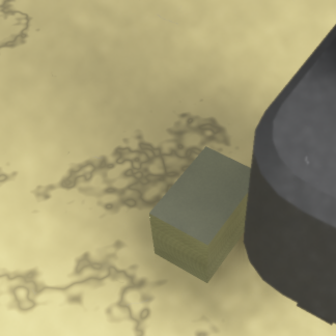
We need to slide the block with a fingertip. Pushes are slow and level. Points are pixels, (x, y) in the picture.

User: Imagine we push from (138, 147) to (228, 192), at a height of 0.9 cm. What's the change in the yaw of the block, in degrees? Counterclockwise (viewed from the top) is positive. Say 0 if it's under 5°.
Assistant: -37
